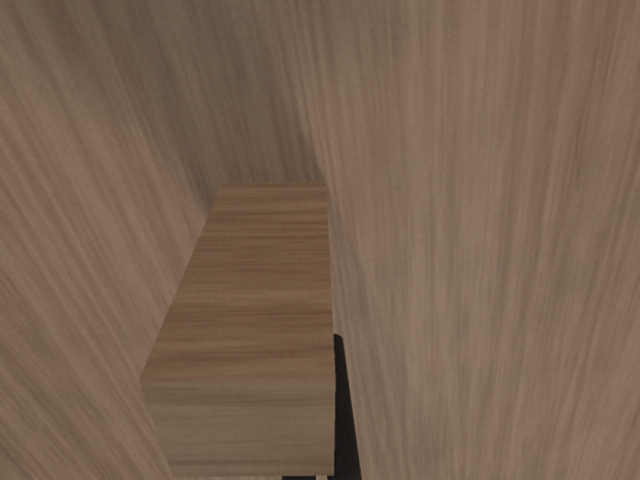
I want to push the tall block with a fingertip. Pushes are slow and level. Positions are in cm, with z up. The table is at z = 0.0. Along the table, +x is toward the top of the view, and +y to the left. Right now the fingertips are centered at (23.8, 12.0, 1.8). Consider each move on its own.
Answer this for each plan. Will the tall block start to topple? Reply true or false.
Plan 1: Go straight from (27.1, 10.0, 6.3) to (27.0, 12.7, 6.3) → true
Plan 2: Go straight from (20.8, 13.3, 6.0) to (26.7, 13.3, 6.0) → true
